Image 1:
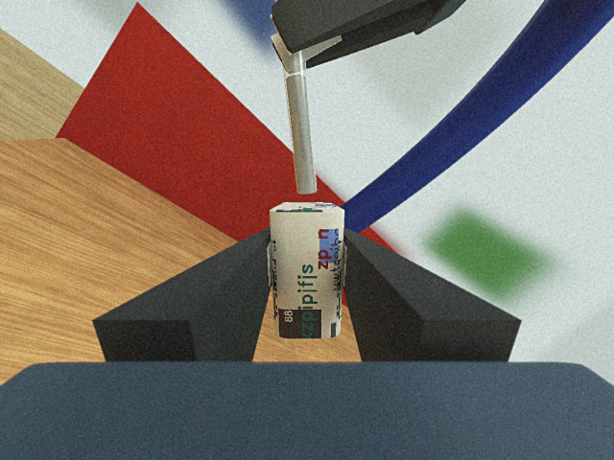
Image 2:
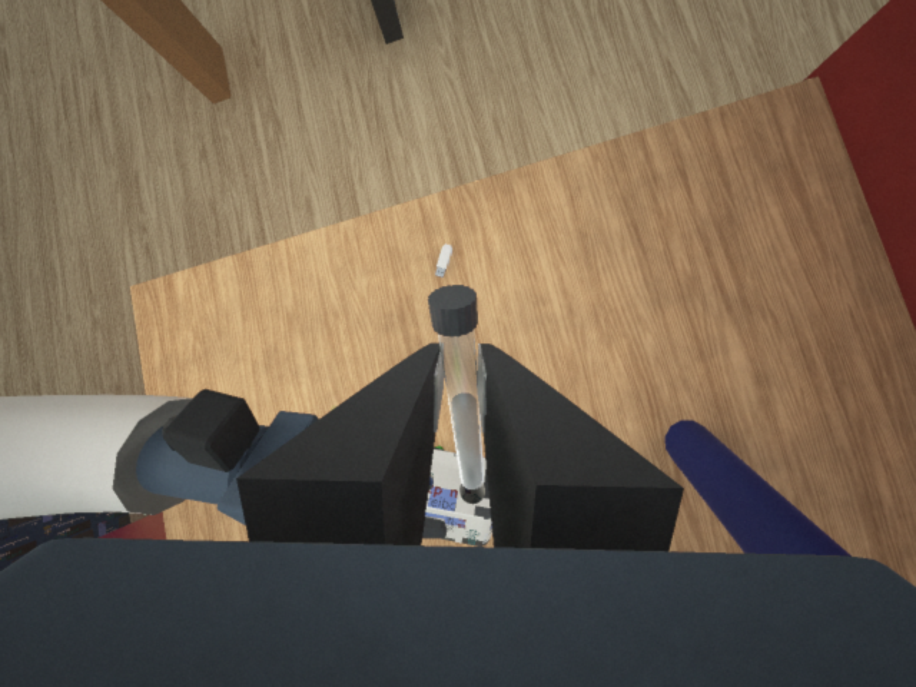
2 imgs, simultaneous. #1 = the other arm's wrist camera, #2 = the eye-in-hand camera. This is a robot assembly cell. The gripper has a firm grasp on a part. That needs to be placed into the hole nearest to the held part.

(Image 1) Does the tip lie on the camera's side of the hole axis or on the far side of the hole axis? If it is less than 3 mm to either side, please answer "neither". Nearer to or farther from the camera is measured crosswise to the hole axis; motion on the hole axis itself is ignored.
neither
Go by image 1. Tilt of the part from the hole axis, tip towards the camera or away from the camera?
Away
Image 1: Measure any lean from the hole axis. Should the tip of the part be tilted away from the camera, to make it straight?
No
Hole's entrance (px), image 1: (312,203)
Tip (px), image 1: (307,192)
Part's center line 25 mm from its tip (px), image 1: (302,146)
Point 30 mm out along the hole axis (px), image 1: (312,149)
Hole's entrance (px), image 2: (472,490)
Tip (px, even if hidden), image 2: (472,479)
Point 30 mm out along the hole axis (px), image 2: (474,464)
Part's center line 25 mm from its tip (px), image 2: (469,450)
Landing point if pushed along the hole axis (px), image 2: (472,484)
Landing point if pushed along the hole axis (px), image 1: (307,203)
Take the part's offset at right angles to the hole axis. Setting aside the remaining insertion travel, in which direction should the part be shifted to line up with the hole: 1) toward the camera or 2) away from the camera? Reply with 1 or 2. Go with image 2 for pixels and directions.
1
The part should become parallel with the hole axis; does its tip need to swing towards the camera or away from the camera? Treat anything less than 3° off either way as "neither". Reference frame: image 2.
Away
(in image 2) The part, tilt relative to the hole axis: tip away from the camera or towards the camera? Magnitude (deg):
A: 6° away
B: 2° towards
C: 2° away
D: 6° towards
D
